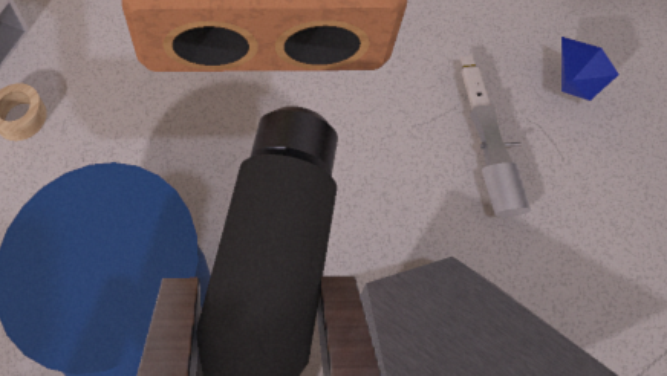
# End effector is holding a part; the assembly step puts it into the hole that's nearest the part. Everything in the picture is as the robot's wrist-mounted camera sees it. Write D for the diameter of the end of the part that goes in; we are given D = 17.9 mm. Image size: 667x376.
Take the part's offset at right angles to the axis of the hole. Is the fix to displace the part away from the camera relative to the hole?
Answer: No
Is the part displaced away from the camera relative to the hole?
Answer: Yes
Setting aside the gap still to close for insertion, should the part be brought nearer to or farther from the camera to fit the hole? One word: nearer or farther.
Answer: nearer
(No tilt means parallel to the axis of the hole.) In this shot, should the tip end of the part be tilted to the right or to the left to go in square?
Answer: It should be tilted to the left.
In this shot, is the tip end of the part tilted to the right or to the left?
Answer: It's tilted to the right.
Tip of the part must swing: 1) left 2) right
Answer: 1
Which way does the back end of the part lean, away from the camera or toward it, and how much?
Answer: Toward the camera, 5 degrees.
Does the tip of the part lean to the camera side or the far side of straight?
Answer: It leans to the far side, by 5°.
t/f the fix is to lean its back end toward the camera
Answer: false
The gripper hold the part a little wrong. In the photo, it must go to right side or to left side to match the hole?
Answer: Right side
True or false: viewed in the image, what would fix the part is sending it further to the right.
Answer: True
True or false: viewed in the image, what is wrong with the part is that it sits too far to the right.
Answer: False
